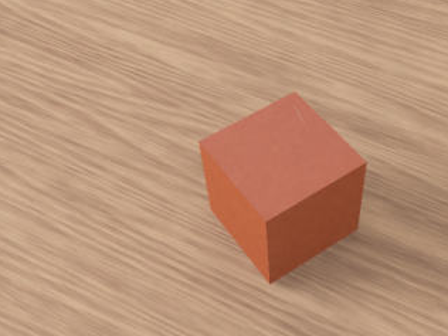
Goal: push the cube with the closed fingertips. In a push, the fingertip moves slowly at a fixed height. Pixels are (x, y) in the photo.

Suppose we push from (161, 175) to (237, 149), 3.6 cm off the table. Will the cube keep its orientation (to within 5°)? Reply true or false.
false
